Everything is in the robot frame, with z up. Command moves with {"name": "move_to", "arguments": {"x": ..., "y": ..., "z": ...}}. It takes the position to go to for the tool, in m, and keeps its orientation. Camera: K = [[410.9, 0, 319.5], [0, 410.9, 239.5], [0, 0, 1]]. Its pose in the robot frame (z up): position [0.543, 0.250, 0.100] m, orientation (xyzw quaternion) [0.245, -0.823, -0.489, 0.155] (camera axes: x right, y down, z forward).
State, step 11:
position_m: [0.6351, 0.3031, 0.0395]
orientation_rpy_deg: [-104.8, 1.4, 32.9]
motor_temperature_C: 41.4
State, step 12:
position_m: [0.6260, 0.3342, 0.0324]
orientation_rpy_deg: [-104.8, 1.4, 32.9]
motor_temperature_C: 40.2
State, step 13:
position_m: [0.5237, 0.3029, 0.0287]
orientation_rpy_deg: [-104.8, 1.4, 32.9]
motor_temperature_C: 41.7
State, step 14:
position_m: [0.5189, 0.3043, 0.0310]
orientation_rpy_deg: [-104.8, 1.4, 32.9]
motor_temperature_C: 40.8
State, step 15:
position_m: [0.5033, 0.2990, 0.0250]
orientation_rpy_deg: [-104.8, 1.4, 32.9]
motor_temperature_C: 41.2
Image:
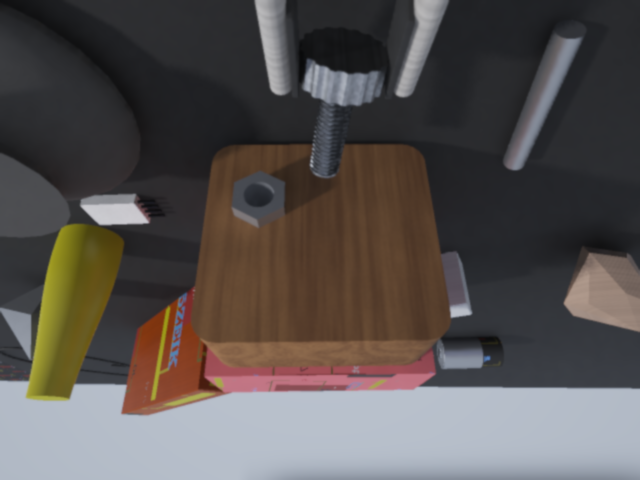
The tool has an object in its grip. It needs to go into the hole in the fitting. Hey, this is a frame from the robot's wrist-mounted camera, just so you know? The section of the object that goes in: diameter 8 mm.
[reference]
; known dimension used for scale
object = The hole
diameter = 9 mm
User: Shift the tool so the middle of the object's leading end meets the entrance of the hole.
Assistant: {"name": "move_to", "arguments": {"x": 0.5128, "y": 0.3194, "z": 0.0250}}
